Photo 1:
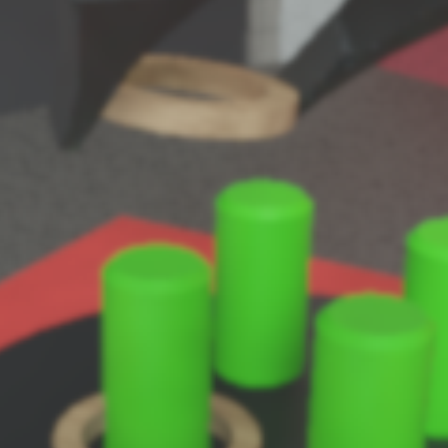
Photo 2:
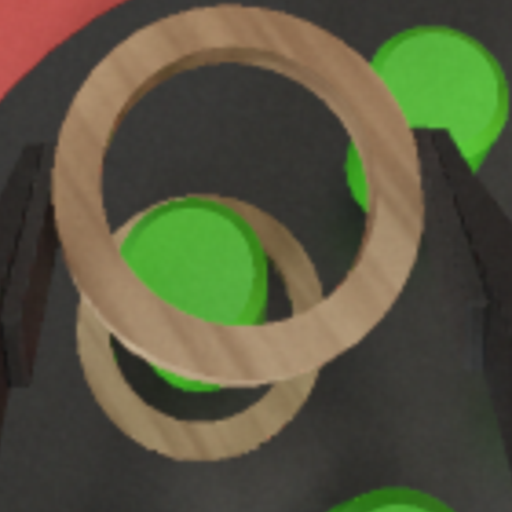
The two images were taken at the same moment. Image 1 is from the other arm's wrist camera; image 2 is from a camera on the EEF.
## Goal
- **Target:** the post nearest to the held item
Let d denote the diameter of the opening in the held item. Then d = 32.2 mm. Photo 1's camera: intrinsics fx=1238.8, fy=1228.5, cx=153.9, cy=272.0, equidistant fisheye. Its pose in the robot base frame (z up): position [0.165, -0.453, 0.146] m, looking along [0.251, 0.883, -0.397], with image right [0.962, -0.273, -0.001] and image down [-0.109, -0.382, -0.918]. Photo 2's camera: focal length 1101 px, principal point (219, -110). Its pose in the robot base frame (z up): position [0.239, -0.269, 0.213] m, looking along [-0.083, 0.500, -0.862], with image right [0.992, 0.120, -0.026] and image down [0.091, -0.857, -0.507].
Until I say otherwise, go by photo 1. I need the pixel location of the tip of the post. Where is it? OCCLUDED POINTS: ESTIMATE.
(157, 261)
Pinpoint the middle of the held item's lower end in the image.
(183, 107)
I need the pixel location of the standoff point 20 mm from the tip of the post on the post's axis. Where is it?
(157, 165)
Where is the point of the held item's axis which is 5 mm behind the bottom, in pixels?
(186, 82)
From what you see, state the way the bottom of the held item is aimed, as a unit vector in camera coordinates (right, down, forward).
[-0.12, 0.93, 0.36]
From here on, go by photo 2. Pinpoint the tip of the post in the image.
(190, 271)
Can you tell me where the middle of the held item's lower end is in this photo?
(235, 190)
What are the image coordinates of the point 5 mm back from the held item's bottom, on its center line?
(240, 178)
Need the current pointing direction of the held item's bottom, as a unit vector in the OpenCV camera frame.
[-0.10, 0.49, 0.86]
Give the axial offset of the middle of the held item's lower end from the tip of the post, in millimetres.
30 mm
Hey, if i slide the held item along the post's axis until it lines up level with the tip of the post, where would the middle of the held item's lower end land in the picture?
(238, 246)
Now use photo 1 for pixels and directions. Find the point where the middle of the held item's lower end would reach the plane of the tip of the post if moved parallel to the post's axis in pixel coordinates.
(182, 250)
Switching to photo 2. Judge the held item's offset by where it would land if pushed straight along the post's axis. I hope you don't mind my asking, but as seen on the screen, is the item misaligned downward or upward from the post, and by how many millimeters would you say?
Upward, 3 mm
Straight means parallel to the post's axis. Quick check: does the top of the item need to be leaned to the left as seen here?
Yes.
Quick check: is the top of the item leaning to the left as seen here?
No.
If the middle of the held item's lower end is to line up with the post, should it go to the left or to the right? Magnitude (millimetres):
left, 7 mm
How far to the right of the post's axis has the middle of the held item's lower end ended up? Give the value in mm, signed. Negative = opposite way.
7
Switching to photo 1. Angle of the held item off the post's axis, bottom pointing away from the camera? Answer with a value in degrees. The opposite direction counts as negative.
-2
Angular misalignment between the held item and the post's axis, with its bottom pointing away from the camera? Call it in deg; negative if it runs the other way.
-2
